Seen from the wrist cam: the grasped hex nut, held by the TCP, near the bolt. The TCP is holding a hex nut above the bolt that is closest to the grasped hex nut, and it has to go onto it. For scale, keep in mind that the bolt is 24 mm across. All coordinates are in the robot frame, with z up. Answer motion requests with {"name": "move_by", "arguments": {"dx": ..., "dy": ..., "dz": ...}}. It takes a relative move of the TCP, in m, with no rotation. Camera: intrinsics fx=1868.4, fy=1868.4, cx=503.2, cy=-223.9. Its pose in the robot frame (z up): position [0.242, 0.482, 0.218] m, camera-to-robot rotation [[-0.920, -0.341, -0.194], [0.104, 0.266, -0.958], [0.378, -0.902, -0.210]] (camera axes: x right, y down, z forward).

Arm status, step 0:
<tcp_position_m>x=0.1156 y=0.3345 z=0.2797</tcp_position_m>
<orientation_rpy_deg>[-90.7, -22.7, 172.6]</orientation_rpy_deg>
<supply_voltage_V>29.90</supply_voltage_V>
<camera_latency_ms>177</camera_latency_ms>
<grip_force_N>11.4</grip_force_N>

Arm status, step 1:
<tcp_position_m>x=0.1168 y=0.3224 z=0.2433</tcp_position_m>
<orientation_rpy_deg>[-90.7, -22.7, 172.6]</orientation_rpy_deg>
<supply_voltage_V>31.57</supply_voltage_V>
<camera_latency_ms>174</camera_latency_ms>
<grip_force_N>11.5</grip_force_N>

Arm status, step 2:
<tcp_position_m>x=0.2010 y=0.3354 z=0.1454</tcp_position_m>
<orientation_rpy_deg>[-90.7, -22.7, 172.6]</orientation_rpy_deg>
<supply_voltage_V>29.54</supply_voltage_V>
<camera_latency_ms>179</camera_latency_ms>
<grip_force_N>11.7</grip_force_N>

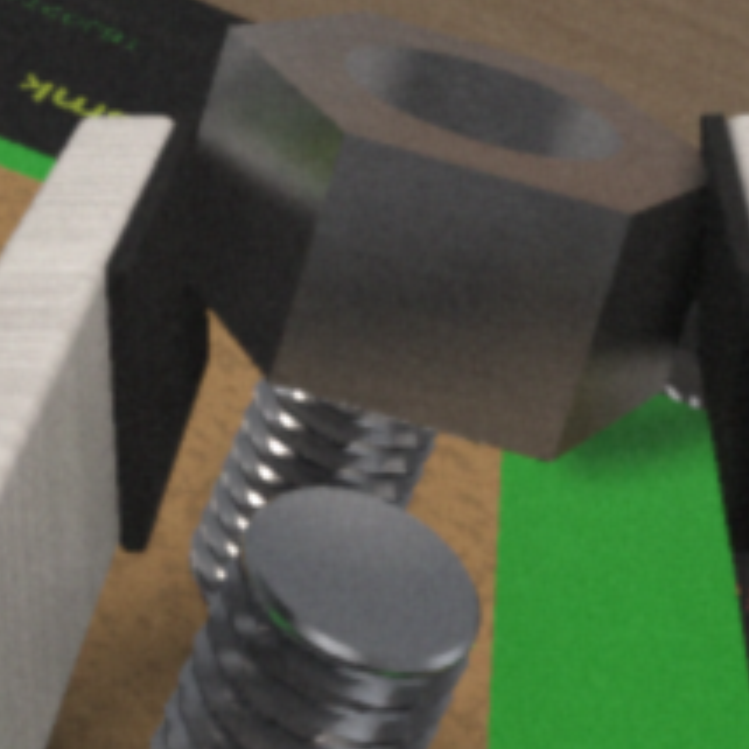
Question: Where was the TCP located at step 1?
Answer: x=0.1168 y=0.3224 z=0.2433
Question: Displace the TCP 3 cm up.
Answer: {"name": "move_by", "arguments": {"dx": 0.0000, "dy": 0.0000, "dz": 0.0300}}
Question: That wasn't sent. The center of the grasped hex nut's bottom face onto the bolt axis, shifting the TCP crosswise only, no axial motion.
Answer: {"name": "move_by", "arguments": {"dx": -0.0061, "dy": -0.0035, "dz": 0.0000}}
